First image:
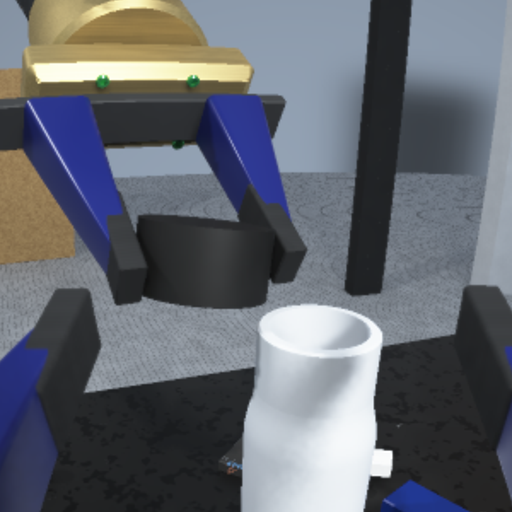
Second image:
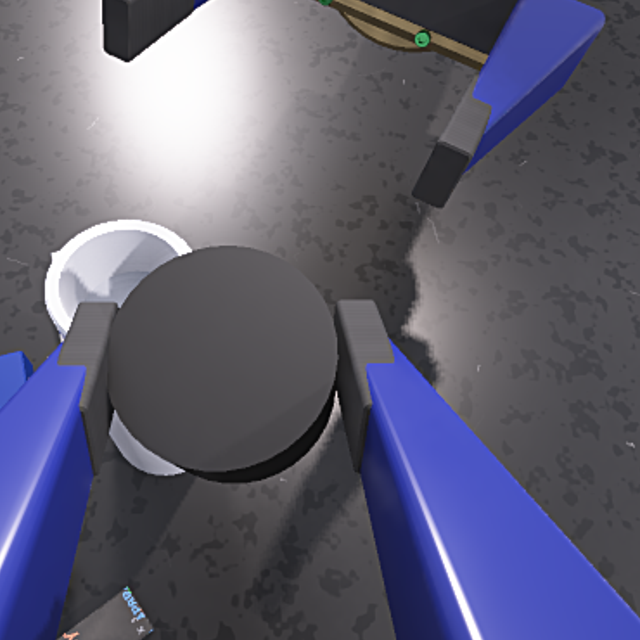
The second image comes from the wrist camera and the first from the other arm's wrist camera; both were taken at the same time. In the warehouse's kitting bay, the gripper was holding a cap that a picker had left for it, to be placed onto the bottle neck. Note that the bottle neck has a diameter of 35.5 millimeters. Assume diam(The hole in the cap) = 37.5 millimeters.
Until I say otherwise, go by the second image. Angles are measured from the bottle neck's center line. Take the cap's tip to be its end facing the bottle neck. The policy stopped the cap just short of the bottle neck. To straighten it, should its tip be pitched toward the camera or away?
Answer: Its tip should be pitched toward the camera.
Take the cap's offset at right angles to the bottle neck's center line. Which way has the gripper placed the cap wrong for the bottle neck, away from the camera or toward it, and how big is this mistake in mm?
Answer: Toward the camera, 32 mm.
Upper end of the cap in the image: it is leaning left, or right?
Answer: left
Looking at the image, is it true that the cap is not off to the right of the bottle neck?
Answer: No
